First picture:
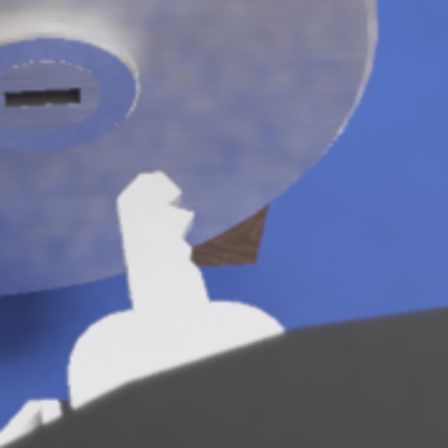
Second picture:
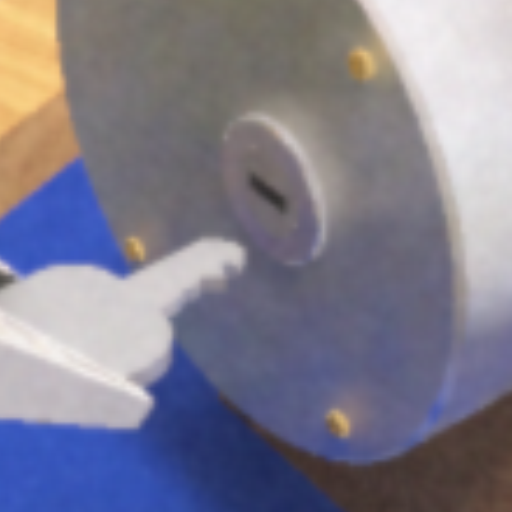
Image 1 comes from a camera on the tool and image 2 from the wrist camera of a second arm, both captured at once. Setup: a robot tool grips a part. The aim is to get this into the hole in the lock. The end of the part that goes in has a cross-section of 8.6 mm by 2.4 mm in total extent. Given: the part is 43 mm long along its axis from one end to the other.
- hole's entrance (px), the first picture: (42, 97)
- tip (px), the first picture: (150, 179)
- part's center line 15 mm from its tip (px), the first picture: (168, 289)
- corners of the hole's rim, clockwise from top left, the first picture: (4, 91), (80, 87), (80, 103), (5, 107)
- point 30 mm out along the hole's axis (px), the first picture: (57, 309)
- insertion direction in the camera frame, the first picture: [-0.05, -0.88, 0.46]
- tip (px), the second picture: (238, 252)
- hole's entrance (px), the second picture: (267, 192)
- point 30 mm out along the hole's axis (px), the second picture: (104, 265)
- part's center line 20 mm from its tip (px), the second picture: (127, 308)
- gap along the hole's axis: 15 mm
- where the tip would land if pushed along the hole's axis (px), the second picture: (318, 215)
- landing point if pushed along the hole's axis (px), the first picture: (139, 77)

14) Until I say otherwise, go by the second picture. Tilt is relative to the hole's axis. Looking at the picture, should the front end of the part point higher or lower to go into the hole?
lower

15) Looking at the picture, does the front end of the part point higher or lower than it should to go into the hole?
higher

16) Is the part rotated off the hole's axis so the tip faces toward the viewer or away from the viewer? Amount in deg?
away, 2 deg

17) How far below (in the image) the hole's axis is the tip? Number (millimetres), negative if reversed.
6

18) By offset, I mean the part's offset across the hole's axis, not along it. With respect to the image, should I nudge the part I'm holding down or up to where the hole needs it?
up

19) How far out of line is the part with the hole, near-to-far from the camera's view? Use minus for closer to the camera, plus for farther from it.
-11 mm

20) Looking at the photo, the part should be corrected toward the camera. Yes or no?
No
